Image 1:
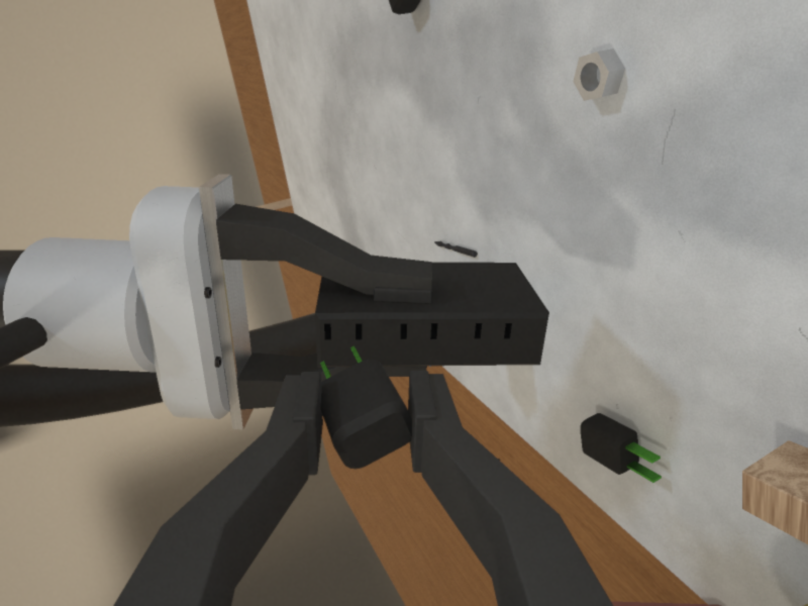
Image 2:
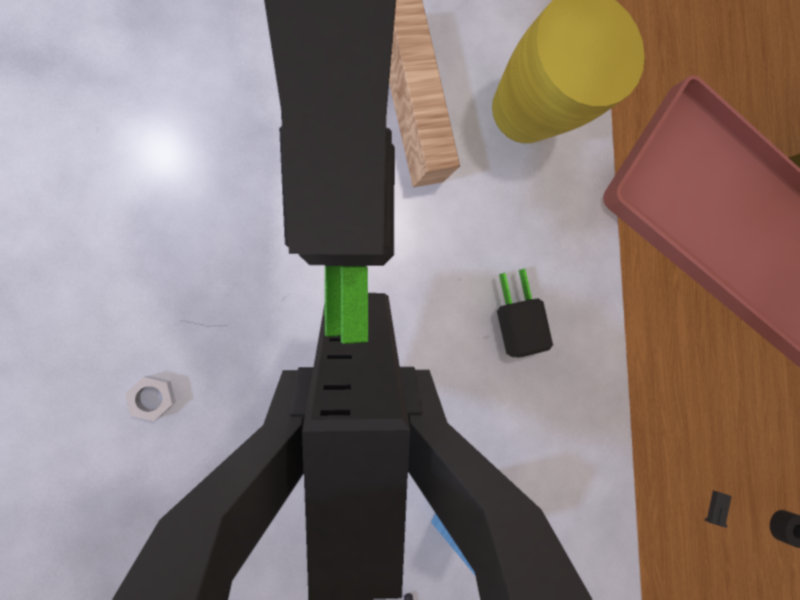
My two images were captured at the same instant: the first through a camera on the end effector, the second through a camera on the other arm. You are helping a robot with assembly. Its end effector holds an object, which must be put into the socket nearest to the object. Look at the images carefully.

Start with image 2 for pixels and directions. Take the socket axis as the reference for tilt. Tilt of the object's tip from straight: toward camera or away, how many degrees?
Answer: Toward, 15.9°
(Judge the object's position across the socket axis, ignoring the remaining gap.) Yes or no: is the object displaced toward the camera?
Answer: Yes
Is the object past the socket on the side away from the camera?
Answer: No
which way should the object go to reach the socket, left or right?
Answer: left
